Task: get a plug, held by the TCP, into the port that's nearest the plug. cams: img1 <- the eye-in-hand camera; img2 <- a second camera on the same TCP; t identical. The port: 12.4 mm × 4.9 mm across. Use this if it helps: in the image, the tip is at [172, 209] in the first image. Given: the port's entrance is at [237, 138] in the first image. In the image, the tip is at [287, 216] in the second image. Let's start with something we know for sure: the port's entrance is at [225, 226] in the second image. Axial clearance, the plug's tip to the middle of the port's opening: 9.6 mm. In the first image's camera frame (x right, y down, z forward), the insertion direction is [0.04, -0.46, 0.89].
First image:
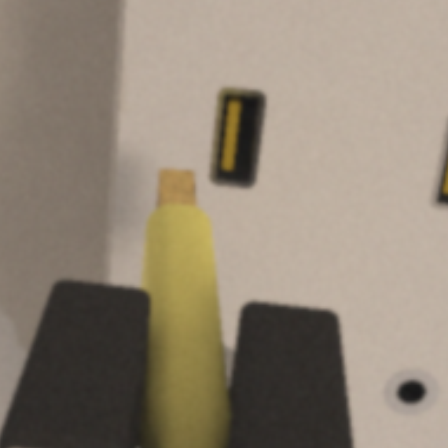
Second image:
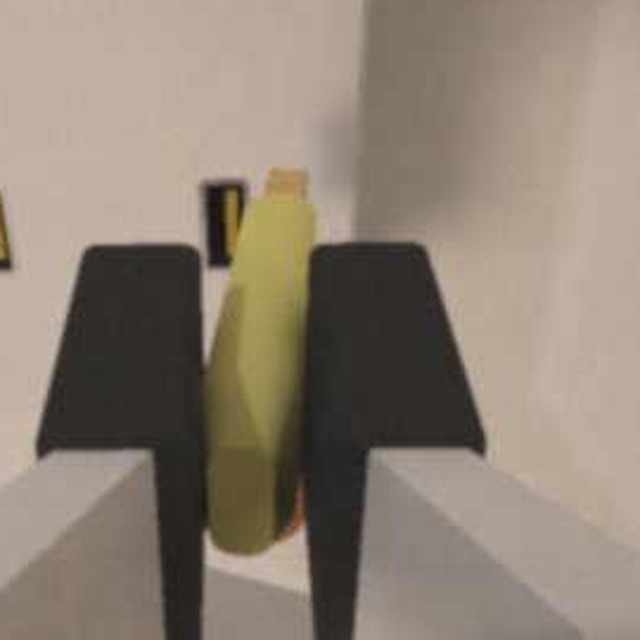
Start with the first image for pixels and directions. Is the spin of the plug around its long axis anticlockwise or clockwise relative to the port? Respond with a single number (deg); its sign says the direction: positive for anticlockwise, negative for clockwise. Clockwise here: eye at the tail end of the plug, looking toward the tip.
-0.6
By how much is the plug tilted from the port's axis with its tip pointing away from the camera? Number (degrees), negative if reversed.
-6.4
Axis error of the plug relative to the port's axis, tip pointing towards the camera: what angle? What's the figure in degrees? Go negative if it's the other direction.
6.4
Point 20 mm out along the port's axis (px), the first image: [233, 196]
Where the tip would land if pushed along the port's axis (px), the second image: [284, 177]
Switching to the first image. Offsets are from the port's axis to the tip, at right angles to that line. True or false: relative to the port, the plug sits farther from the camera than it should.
True
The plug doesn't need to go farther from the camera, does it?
No, it doesn't.
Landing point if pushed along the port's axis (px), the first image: [177, 181]
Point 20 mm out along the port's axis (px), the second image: [223, 317]
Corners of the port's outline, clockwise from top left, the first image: [223, 92], [261, 96], [250, 183], [214, 179]
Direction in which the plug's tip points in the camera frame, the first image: [-0.05, -0.57, 0.82]
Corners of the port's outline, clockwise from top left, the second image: [204, 184], [243, 183], [244, 267], [207, 267]
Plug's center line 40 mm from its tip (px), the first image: [181, 417]
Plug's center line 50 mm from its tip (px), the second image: [244, 483]
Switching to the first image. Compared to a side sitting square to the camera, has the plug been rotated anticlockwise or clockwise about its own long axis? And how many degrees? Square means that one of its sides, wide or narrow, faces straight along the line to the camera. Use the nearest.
Clockwise, 7.1 degrees
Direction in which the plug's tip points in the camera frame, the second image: [0.11, -0.48, 0.87]
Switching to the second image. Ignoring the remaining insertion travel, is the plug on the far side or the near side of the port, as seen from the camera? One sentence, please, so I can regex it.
It is on the near side.
